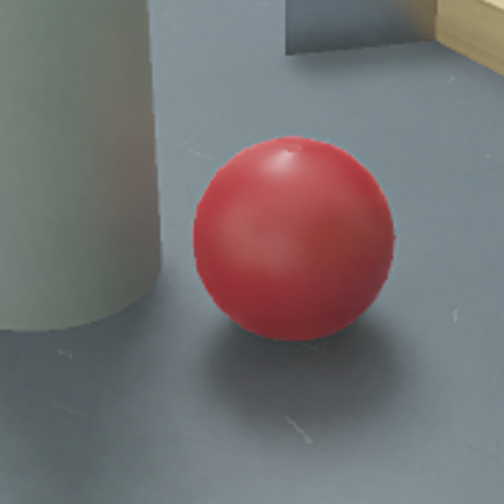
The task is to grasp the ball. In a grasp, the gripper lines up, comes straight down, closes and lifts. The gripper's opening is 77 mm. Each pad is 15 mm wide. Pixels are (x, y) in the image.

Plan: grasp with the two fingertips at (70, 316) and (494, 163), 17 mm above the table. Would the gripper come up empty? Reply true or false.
false
